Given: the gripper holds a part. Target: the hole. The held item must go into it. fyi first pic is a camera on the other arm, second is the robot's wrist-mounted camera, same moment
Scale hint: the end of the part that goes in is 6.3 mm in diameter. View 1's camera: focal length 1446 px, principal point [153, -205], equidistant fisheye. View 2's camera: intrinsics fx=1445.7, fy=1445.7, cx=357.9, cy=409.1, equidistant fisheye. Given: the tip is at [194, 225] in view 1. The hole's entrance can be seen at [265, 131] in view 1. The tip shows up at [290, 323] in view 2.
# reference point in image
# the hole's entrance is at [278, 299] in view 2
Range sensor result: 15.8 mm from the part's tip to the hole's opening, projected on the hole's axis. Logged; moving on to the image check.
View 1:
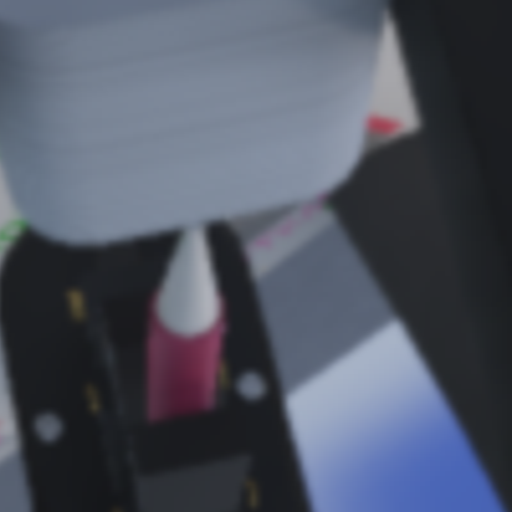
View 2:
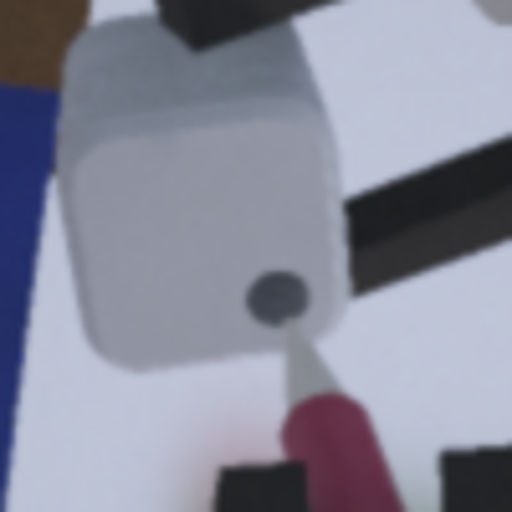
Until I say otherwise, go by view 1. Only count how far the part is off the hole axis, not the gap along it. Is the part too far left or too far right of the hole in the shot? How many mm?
Left, 6.0 mm
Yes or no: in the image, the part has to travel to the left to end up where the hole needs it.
No
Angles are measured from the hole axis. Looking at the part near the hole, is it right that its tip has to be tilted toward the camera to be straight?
Yes
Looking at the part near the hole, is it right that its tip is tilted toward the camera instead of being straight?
No
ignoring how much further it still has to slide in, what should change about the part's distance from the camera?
make it farther
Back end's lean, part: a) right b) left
b
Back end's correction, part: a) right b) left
a
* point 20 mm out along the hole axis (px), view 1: [257, 229]
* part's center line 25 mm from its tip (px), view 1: [185, 329]
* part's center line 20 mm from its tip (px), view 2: [326, 433]
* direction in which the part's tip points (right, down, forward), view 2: [-0.19, -0.50, 0.85]
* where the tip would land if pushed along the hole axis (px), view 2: [272, 246]
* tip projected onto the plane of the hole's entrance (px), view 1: [193, 147]
